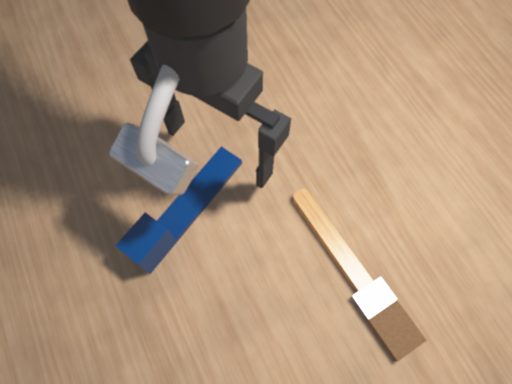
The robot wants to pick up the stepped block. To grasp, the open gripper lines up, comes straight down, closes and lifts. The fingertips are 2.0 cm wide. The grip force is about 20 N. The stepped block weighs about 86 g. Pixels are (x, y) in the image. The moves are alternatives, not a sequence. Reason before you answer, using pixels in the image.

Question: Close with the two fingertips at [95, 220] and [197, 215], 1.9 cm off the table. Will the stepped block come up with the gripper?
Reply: Way in: clear.
The fingers overlap it by 2.9 cm from their tips.
They meet a corner or a slope.
That's too steep for friction to hold.
Answer: No

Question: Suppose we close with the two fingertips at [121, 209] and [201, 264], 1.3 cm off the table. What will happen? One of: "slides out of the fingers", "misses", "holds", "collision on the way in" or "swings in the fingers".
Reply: Way in: clear.
The fingers overlap it by 3.5 cm from their tips.
Width at the pads: 3.0 cm
Once gripped, the pads press on it head-on.
Weight: about 86 g
Center of mass: [167, 224], 1.2 cm horizontally from the middle of where it's gripped
The pads can hold that.
Answer: holds

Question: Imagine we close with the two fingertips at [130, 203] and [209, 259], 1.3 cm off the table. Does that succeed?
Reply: Way in: clear.
The fingers overlap it by 3.5 cm from their tips.
Width at the pads: 2.9 cm
Once gripped, the pads press on it head-on.
Weight: about 86 g
Center of mass: [167, 224], 0.8 cm horizontally from the middle of where it's gripped
The pads can hold that.
Answer: Yes.

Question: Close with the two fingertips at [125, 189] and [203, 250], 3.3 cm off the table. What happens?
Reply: Way in: clear.
The fingers overlap it by 1.4 cm from their tips.
Width at the pads: 2.9 cm
Once gripped, the pads press on it head-on.
Weight: about 86 g
Center of mass: [167, 224], 0.7 cm horizontally from the middle of where it's gripped
The pads can hold that.
Answer: It's held firmly, and lifts cleanly.

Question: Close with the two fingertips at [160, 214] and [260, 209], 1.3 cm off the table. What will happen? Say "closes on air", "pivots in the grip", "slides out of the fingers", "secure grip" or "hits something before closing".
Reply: Way in: a finger hits the stepped block at [145, 213].
Answer: hits something before closing

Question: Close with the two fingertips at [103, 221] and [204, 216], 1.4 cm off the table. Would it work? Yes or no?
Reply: Way in: clear.
The fingers overlap it by 3.4 cm from their tips.
They meet a corner or a slope.
That's too steep for friction to hold.
Answer: No

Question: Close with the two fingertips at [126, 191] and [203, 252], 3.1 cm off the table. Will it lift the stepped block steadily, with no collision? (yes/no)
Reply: Way in: clear.
The fingers overlap it by 1.6 cm from their tips.
Width at the pads: 2.9 cm
Once gripped, the pads press on it head-on.
Weight: about 86 g
Center of mass: [167, 224], 0.8 cm horizontally from the middle of where it's gripped
The pads can hold that.
Answer: yes

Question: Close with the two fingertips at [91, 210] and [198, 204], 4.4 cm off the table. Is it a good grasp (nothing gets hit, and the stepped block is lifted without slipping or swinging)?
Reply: Way in: clear.
The fingers overlap it by 0.3 cm from their tips.
They meet a corner or a slope.
That's too steep for friction to hold.
Answer: No
